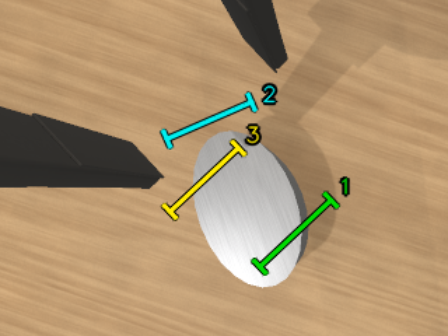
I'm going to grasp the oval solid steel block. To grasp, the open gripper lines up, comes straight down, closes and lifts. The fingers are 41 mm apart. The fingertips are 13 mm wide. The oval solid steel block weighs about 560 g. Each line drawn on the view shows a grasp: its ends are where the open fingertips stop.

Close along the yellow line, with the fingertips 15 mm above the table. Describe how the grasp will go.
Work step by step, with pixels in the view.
Open fingertips: (170, 211) and (238, 148)
Way in: a finger hits the oval solid steel block at (219, 132).
Answer: A finger hits the oval solid steel block on the way in.
